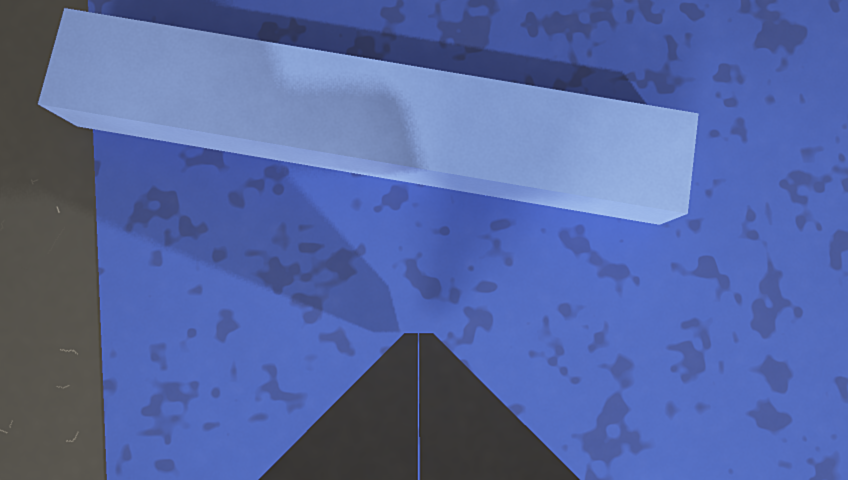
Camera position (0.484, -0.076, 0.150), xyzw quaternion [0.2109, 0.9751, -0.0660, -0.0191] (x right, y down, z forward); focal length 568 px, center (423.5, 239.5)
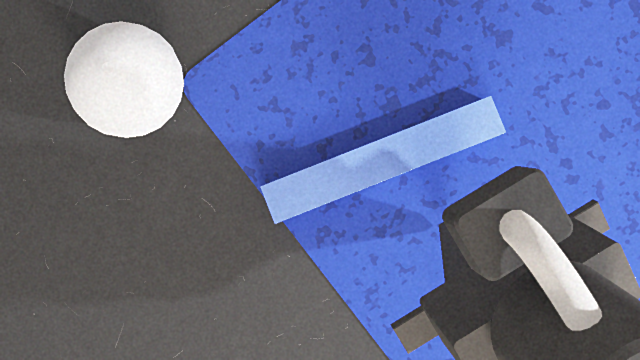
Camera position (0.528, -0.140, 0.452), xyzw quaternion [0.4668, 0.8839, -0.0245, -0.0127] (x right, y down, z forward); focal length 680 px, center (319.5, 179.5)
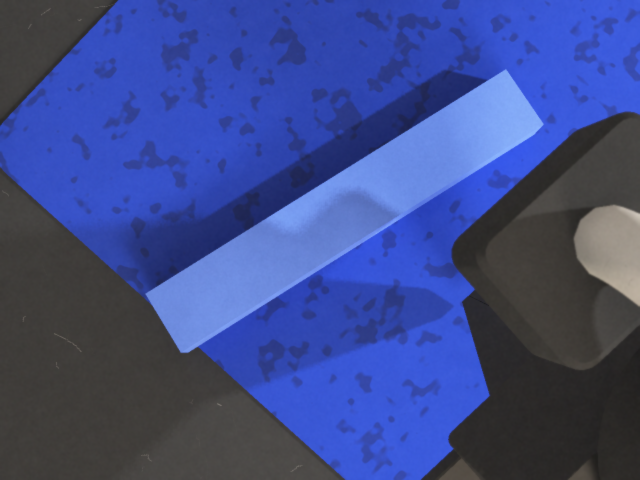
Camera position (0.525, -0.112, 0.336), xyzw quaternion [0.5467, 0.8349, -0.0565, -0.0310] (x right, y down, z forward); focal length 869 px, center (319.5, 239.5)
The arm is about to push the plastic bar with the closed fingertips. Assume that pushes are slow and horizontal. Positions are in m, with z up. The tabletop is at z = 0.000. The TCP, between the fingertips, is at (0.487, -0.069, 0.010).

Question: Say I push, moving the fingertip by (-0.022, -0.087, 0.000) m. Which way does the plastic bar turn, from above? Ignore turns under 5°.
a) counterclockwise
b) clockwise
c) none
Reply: a
